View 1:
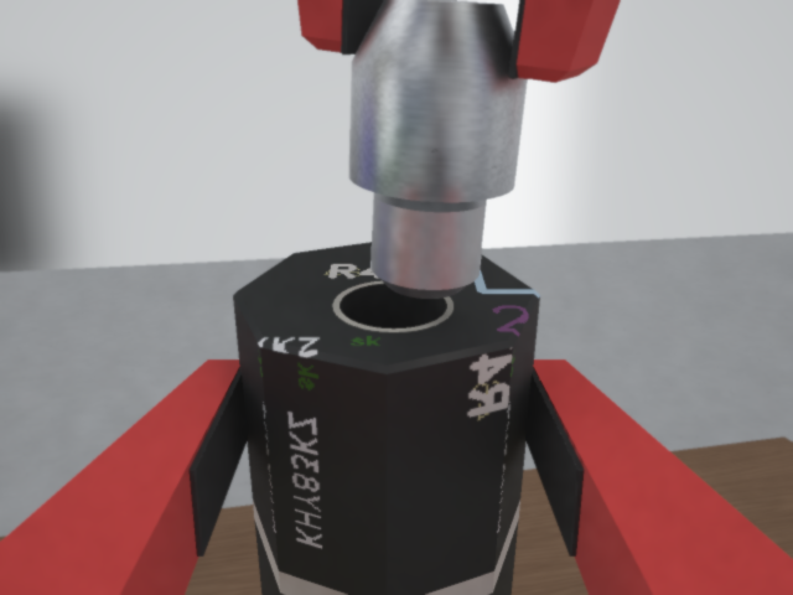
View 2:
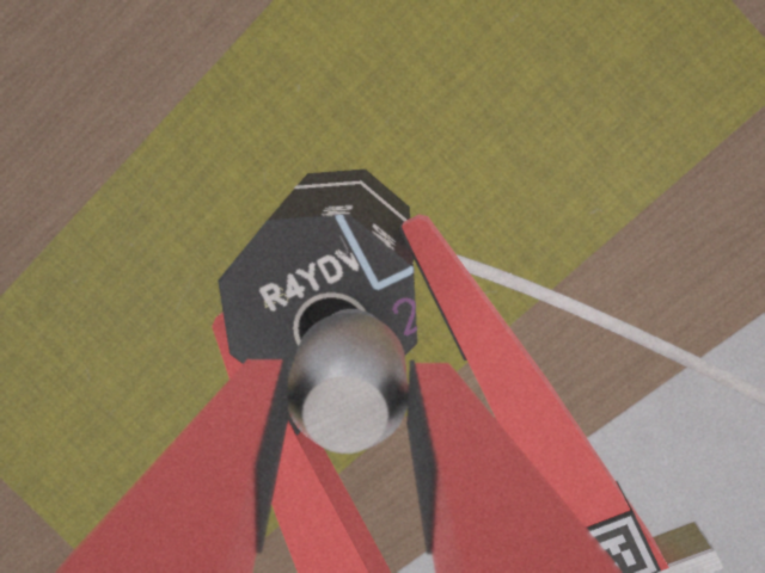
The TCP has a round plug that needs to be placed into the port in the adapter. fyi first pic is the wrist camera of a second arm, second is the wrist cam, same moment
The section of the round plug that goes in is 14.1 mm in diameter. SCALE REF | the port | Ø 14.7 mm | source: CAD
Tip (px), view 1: (423, 283)
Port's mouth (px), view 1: (393, 304)
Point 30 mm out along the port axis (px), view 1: (394, 76)
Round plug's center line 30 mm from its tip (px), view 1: (441, 41)
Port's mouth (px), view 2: (332, 330)
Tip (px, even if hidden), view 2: (352, 338)
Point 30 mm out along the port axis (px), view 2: (315, 395)
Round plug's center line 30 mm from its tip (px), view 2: (346, 403)
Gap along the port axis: 4.1 mm
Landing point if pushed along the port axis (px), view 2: (354, 331)
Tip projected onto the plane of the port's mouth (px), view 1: (423, 311)
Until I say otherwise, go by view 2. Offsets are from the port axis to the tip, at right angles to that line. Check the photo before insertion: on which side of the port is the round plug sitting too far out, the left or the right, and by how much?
The right, 4.5 mm
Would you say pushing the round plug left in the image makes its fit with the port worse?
No
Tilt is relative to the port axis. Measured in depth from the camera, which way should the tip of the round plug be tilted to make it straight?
Toward the camera
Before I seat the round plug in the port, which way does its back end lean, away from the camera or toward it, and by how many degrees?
Toward the camera, by 2 degrees.
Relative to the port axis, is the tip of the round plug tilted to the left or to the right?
Left
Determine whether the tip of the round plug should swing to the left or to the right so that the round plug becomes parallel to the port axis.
Right
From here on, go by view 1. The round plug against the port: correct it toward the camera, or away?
away
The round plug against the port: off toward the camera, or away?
toward the camera
